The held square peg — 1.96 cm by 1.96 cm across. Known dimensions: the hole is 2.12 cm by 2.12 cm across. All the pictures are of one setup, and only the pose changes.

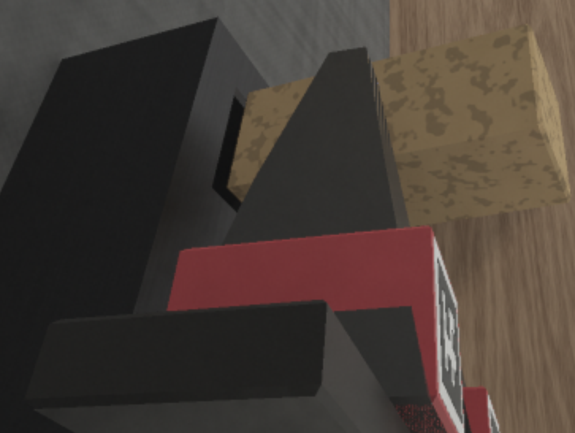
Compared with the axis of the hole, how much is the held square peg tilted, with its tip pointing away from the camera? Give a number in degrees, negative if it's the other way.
1
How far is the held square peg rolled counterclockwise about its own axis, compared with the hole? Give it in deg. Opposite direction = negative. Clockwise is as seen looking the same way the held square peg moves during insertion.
0
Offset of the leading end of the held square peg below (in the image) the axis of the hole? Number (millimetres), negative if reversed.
0.6
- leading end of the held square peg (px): (264, 170)

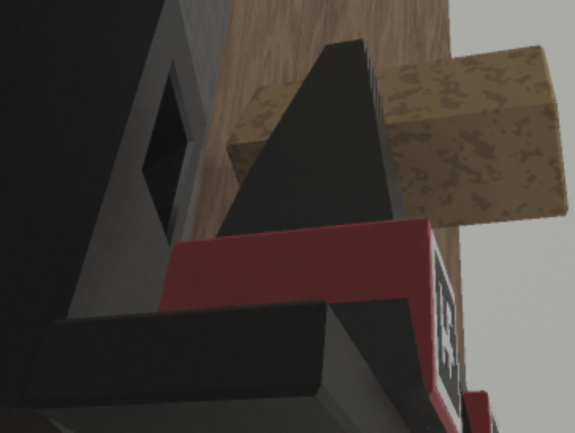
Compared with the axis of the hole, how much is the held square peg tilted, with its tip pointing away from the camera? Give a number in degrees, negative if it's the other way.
13
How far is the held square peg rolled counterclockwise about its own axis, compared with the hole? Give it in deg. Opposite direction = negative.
-21
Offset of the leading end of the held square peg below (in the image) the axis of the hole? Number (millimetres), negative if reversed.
1.1
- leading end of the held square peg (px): (256, 163)

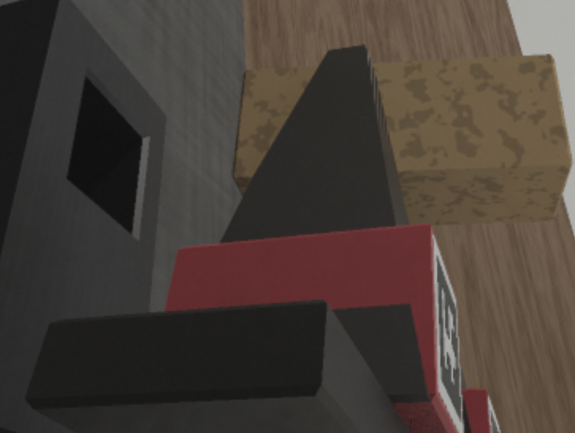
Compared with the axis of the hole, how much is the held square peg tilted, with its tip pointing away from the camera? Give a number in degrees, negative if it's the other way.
-4
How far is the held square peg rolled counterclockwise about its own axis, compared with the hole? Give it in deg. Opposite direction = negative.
3
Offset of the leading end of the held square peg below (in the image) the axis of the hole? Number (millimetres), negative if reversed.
4.8
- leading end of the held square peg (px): (250, 152)

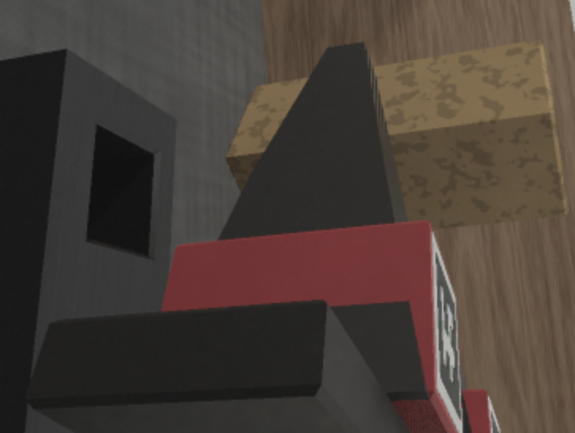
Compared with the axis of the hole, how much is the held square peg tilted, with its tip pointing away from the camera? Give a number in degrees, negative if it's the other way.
1
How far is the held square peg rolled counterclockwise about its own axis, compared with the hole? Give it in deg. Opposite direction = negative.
-34
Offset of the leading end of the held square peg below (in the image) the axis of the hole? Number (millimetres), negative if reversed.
-1.8
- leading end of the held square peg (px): (258, 164)
